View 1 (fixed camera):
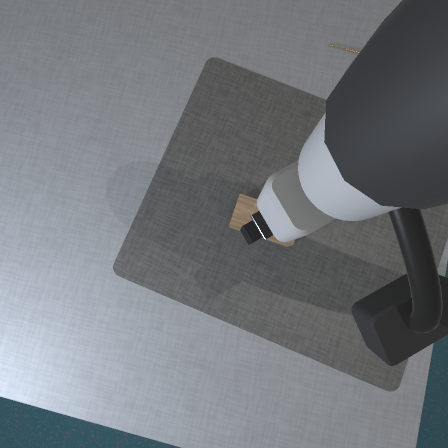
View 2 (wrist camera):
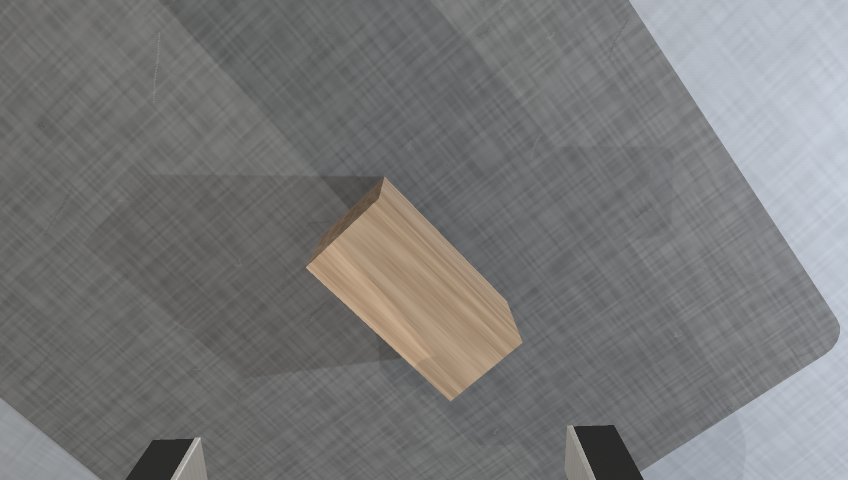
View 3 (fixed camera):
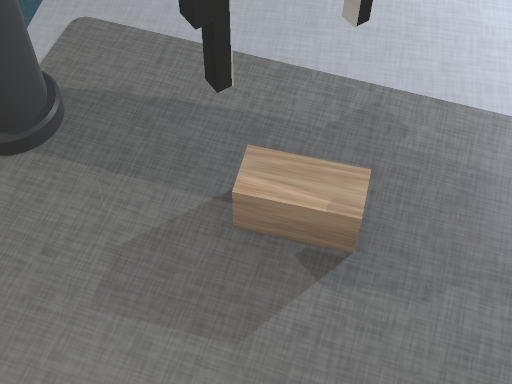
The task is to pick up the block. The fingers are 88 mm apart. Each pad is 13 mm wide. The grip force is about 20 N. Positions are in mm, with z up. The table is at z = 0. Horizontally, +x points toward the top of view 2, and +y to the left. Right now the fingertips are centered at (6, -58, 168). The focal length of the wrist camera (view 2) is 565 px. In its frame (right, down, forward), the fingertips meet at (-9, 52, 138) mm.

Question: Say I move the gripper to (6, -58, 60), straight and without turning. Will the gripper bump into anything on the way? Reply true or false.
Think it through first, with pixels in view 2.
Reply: Path of the gripper's tip: (385, 453) to (397, 284)
Height above the table: 168 mm to 60 mm
Nothing is in the way.
Answer: false
